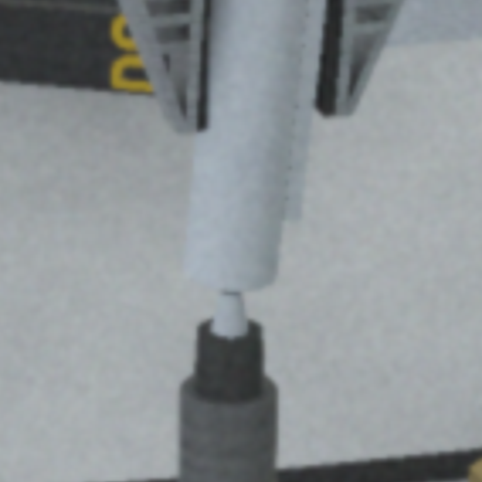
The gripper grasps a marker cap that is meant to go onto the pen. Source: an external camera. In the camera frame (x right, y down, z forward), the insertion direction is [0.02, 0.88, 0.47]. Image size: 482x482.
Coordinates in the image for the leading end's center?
[230, 274]
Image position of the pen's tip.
[230, 291]
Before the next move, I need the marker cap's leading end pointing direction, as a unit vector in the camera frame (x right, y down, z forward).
[-0.06, 0.89, 0.45]
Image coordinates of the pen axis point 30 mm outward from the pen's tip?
[234, 96]
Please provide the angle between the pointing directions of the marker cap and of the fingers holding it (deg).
5 degrees
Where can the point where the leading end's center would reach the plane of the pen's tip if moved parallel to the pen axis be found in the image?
[229, 291]
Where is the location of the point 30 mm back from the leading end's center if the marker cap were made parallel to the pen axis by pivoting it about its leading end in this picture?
[233, 78]
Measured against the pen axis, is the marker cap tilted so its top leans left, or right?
right
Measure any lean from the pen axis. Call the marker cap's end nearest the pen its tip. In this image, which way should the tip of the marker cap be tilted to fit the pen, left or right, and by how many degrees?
Right, 5 degrees
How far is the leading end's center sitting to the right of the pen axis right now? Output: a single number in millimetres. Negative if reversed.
-0.2
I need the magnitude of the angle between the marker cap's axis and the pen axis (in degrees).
5 degrees
